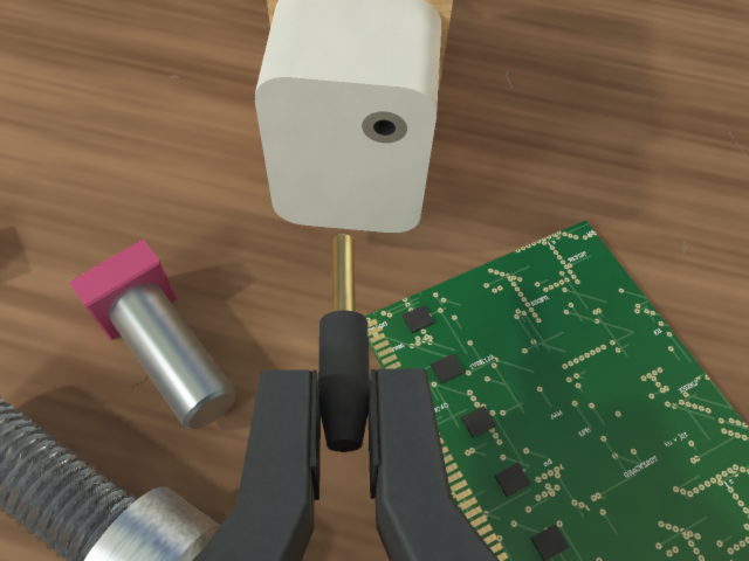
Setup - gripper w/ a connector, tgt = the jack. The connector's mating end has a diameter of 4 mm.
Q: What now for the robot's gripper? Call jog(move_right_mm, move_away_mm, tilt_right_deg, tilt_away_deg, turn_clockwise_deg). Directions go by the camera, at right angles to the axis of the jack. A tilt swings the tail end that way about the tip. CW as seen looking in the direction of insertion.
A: jog(5.2, -9.3, -6, 5, 0)
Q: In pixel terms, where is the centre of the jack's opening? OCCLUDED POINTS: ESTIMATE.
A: (384, 127)
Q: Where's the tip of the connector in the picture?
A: (343, 238)
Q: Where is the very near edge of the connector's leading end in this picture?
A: (343, 233)
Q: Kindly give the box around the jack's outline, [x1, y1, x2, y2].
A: [373, 119, 395, 135]
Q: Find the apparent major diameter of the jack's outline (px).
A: 23
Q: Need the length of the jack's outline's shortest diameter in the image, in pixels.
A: 15
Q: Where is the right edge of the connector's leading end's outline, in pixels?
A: (350, 238)
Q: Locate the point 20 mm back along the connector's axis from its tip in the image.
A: (343, 333)
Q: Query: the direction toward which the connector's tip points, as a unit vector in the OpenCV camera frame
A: [-0.03, -0.83, 0.56]
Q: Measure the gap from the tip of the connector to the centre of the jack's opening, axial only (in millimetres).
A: 20
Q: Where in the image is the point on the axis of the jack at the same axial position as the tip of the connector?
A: (375, 212)
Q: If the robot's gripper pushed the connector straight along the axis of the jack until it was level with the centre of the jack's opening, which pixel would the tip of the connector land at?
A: (353, 156)
